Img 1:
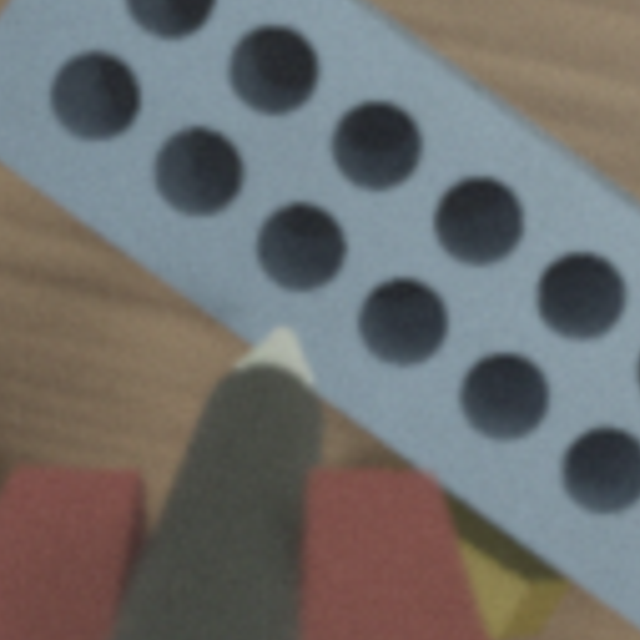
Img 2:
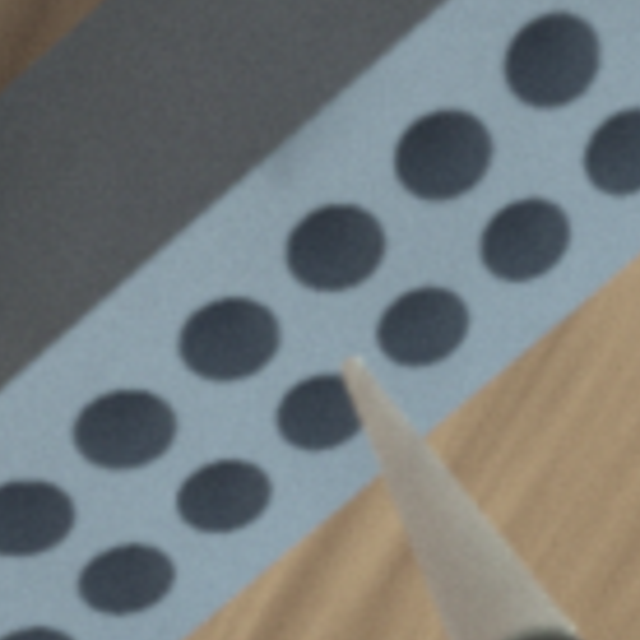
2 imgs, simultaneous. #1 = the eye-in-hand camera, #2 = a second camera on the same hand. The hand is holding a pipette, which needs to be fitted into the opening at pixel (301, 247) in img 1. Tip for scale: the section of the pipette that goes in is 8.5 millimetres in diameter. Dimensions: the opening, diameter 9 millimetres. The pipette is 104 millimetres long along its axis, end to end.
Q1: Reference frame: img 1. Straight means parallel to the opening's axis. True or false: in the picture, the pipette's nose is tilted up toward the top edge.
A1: False
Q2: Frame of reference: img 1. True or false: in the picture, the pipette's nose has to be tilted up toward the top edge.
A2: True
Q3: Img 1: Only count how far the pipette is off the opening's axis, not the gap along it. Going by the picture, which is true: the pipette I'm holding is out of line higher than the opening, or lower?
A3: lower
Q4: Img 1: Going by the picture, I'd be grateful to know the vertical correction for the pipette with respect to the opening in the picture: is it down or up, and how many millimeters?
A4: Up, 5 mm
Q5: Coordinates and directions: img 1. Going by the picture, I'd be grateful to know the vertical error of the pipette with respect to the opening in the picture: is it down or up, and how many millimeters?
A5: Down, 5 mm
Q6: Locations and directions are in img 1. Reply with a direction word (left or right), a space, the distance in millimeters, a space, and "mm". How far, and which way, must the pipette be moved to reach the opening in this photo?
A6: right 1 mm
